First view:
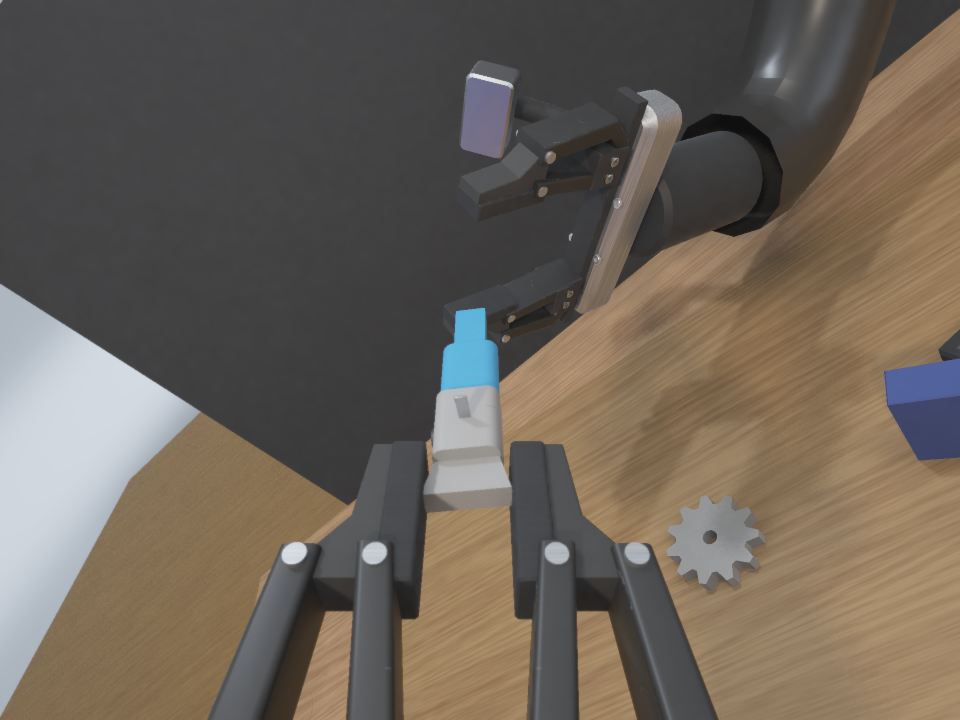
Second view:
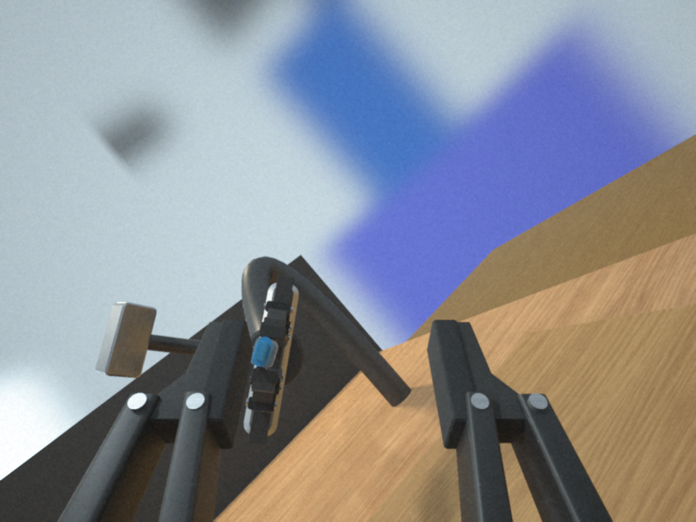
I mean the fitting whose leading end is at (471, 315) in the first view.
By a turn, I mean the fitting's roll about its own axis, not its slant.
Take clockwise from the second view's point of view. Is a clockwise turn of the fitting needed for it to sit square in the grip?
no
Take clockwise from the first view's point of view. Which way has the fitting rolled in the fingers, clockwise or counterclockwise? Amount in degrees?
8.3 deg counterclockwise
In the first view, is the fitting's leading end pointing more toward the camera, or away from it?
away
